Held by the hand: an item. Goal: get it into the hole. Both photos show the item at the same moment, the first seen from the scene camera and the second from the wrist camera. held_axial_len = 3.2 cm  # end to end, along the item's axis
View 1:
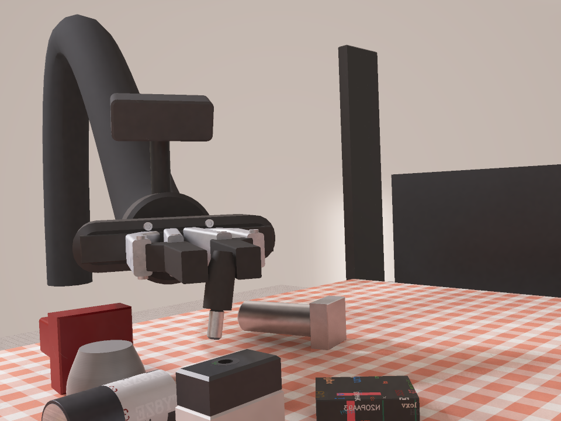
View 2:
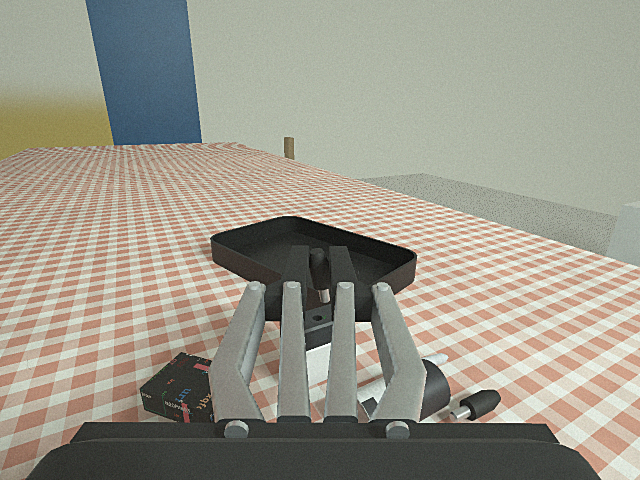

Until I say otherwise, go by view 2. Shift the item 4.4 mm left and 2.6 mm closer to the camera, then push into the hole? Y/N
No. Swing the item's top 10° right and 6° farther from the camera, pivoting on its tip. Then make that move, and guide it straight in.
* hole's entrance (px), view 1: (225, 361)
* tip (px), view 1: (214, 339)
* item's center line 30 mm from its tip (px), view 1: (222, 257)
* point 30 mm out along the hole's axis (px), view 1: (222, 282)
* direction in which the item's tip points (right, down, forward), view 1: [-0.10, 0.99, -0.11]
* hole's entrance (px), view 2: (317, 318)
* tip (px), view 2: (325, 301)
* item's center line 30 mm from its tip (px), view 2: (316, 255)
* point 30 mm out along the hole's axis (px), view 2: (317, 270)
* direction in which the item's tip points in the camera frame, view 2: [0.15, 0.88, 0.45]
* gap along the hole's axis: 9.6 mm
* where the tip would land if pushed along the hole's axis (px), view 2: (325, 315)
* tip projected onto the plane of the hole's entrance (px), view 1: (215, 364)

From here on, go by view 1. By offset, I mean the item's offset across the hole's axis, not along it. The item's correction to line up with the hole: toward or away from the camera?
Away

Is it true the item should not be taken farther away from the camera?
No
